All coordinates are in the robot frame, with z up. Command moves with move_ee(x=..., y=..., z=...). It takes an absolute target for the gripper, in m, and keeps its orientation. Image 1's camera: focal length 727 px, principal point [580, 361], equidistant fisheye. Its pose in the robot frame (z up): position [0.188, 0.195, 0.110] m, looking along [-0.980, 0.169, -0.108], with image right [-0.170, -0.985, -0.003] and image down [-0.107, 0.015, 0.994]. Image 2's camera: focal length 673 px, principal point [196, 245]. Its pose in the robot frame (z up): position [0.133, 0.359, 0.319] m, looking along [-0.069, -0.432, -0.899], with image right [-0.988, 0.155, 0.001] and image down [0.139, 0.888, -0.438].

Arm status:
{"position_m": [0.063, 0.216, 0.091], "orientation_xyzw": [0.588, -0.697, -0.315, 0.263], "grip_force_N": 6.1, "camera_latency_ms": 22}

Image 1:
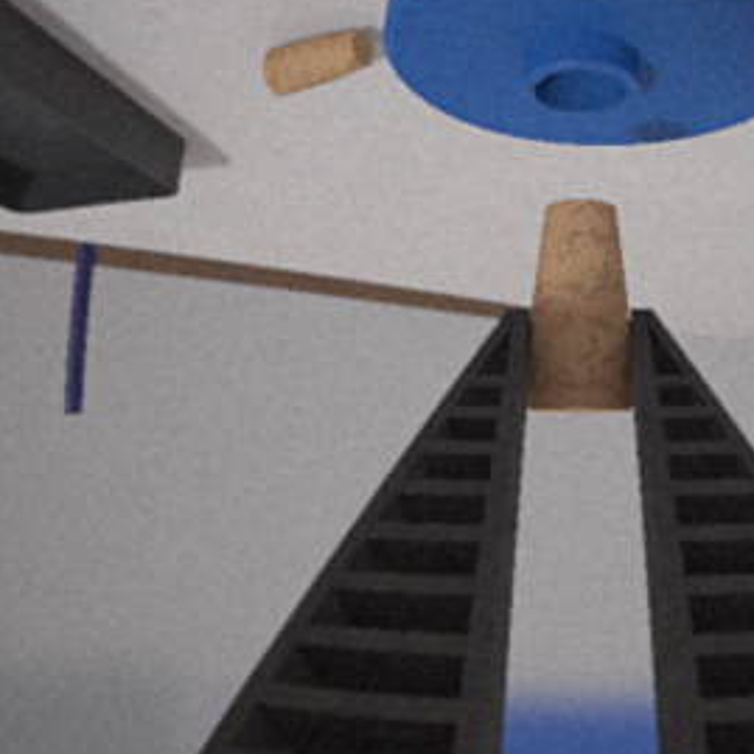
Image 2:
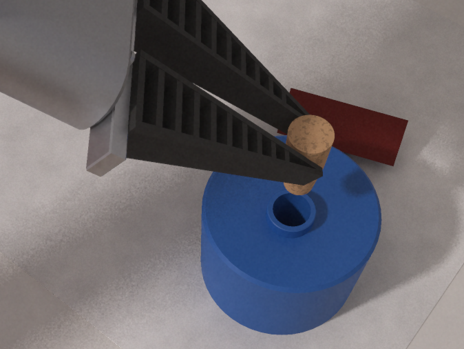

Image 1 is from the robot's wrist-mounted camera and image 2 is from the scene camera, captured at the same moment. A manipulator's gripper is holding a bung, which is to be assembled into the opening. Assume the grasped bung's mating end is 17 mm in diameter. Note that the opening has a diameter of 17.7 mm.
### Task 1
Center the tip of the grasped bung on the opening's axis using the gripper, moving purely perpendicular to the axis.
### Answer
move_ee(x=0.063, y=0.216, z=0.091)
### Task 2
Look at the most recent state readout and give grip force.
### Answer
6.1 N
